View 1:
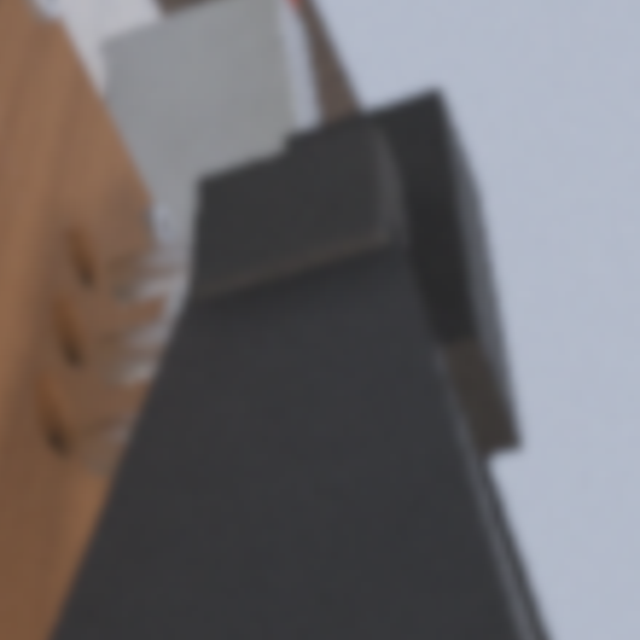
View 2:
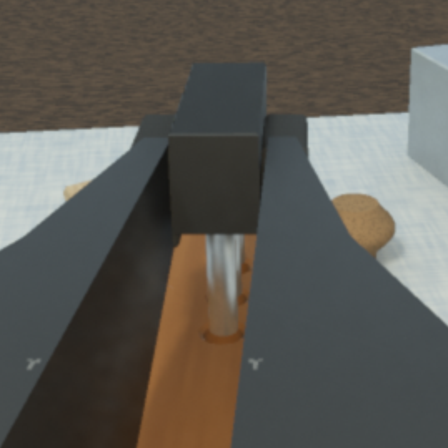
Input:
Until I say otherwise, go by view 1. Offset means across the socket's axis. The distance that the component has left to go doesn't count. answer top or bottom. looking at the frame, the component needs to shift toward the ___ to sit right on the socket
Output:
top

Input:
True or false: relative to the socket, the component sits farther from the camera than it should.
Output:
False

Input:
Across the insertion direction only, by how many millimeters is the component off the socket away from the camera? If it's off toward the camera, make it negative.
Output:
-4.1 mm

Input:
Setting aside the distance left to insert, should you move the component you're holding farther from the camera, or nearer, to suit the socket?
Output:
Farther
